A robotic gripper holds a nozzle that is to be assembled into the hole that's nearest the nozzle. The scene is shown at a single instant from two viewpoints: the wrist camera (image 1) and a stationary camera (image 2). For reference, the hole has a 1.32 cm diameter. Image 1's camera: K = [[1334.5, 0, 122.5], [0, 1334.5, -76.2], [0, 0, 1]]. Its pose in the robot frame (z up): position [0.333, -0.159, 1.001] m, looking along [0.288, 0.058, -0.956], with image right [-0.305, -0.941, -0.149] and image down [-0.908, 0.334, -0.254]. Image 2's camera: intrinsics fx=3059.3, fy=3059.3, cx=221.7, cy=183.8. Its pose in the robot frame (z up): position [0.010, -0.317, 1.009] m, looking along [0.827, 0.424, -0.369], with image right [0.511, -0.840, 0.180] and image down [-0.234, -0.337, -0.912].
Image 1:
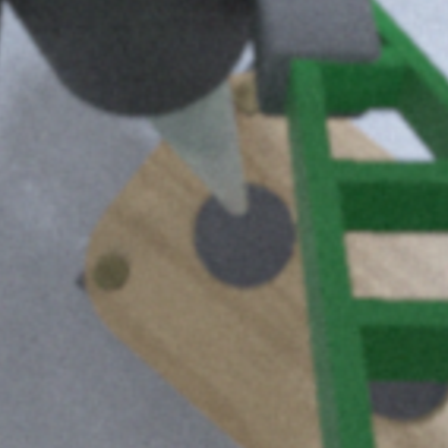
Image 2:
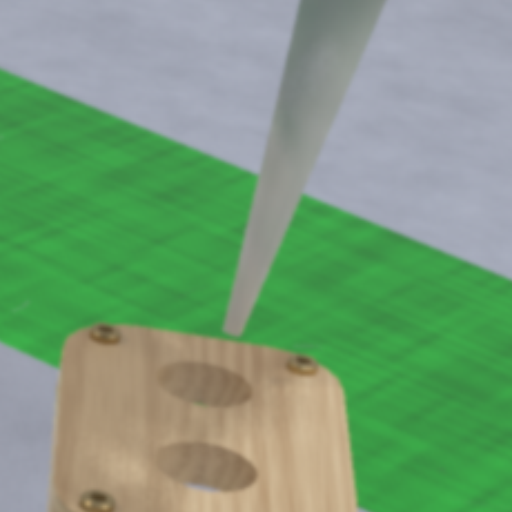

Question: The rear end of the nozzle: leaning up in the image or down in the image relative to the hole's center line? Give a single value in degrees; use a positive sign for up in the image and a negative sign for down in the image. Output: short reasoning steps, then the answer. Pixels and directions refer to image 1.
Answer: Leading end at (237, 204)
50 mm back along its center line: (155, 32)
If it were straight, that would be at (197, 172)
The difference has a component of 143.5 px up in the image
At about 11.88 px/mm, that's 143.5 / 11.88 = 12.1 mm
Its rear end leans asin(12.1 / 50) = 14° that way, so its leading end points down in the image
Answer: 14
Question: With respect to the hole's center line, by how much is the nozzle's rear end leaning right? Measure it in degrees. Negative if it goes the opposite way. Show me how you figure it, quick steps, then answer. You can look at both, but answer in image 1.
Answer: Leading end at (237, 204)
50 mm back along its center line: (155, 32)
If it were straight, that would be at (197, 172)
The difference has a component of 42.4 px left
At about 11.81 px/mm, that's 42.4 / 11.81 = 3.6 mm
Its rear end leans asin(3.6 / 50) = 4° that way, so its leading end points right
Answer: -4
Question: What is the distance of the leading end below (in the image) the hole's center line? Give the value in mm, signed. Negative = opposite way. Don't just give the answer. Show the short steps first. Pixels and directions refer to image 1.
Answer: Leading end at (237, 204), hole at (241, 234)
Gap along the axis ≈ 7.1 mm
Pushed straight in, it lands at (241, 207)
Its miss has a component of 26.1 px up in the image
Scale that way ≈ 8.33 px/mm
Offset = 26.1 / 8.33 = 3.1 mm
Answer: -3.1
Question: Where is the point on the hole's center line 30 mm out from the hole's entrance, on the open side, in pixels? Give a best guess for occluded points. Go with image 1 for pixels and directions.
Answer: (223, 224)
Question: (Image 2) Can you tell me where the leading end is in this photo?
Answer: (231, 332)
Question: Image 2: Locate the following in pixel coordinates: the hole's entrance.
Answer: (204, 384)
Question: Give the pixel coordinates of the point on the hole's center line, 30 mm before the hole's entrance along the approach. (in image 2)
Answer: (245, 179)
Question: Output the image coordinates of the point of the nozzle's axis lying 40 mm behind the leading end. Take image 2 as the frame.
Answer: (325, 50)
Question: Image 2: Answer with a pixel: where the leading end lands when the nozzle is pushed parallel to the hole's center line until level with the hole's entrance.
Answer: (222, 380)
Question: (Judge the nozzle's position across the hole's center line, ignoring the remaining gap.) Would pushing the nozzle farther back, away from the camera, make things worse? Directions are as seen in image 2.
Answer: Yes
